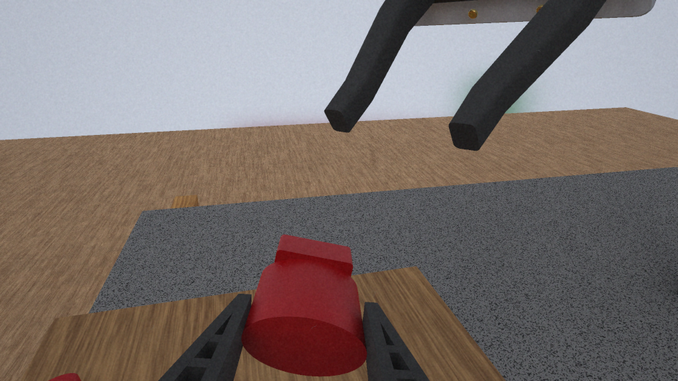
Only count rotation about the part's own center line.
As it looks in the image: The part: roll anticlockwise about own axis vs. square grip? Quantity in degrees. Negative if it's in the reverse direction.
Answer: -7
